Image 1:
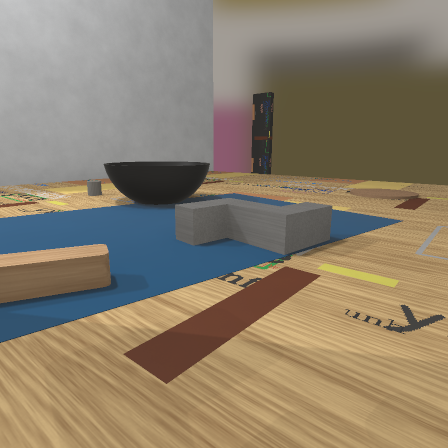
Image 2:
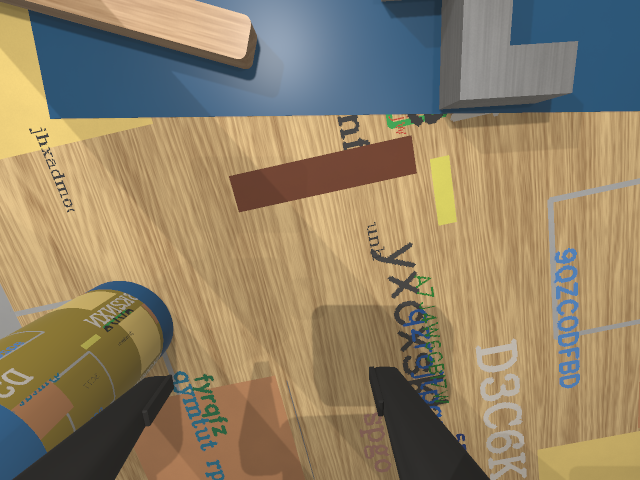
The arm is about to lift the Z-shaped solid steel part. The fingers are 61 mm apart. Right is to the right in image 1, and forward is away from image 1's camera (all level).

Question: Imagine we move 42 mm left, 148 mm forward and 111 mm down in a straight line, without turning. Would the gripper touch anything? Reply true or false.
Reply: true
